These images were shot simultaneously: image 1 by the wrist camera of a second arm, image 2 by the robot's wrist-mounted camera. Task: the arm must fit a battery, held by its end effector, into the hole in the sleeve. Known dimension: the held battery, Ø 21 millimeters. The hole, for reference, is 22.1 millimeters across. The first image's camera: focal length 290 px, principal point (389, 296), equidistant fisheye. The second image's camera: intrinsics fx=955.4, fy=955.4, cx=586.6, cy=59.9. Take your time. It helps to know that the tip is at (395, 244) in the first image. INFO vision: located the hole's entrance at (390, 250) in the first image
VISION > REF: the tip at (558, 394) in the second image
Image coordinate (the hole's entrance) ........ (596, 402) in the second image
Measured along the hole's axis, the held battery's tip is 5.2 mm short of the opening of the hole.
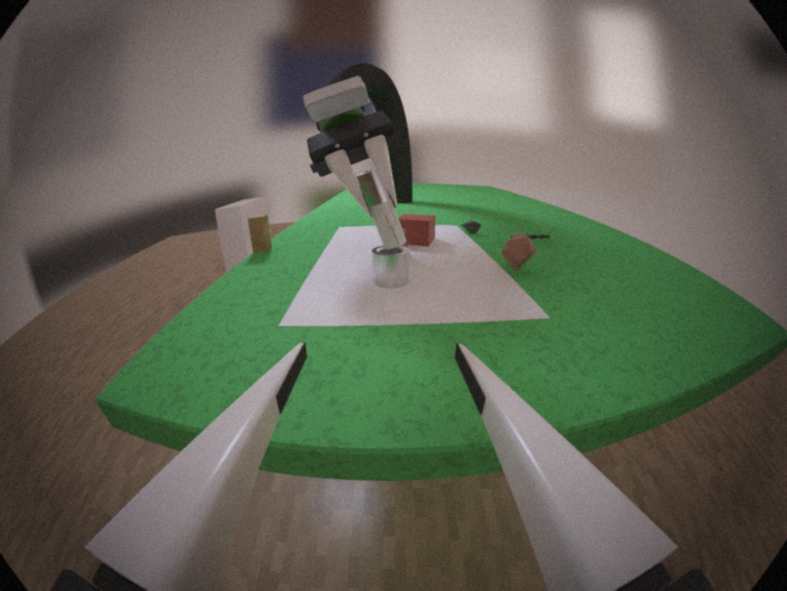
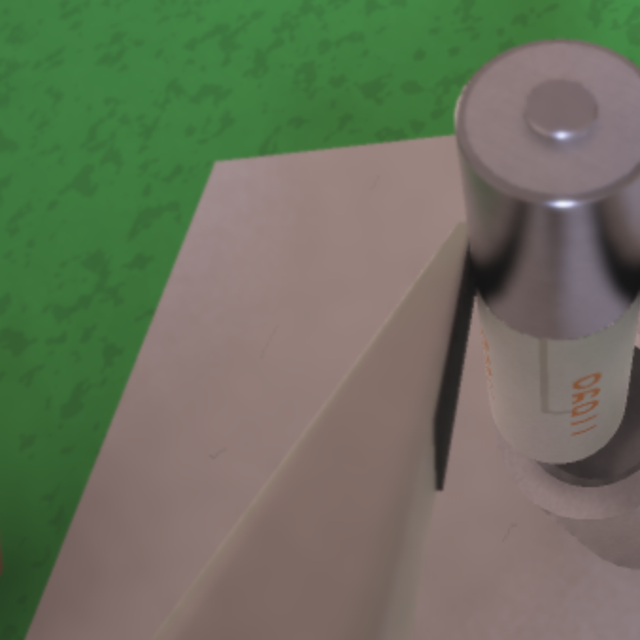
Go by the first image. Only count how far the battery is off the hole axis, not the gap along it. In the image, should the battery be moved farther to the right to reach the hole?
No
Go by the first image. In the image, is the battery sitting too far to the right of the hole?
Yes
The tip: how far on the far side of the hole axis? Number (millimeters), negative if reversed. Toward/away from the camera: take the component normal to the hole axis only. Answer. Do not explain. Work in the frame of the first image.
0.7
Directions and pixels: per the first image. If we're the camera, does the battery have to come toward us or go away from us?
toward us
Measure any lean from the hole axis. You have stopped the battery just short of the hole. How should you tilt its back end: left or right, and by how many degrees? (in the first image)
Right, 19°
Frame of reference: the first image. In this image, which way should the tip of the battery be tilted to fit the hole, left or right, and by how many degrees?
Left, 19 degrees
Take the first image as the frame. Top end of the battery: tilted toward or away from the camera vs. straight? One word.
toward
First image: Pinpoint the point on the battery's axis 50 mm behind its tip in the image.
(375, 192)
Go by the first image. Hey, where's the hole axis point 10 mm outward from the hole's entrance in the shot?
(390, 239)
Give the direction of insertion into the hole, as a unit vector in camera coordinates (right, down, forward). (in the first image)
[0.02, 0.90, 0.44]
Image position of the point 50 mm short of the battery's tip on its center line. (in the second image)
(559, 221)
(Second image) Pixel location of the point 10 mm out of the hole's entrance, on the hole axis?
(577, 377)
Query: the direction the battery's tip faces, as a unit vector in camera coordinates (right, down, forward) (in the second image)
[-0.03, 0.66, 0.75]
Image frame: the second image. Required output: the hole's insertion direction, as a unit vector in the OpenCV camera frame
[0.30, 0.62, 0.72]
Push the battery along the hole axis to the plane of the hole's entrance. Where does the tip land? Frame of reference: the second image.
(568, 406)
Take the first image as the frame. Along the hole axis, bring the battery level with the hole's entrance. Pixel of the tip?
(395, 249)
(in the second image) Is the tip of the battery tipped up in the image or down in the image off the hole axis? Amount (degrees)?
Down, 1°
